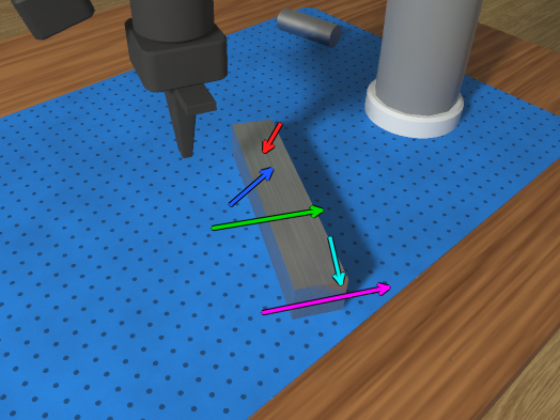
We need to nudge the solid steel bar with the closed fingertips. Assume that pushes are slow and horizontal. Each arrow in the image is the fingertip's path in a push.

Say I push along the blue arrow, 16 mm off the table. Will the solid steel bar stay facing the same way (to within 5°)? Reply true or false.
false
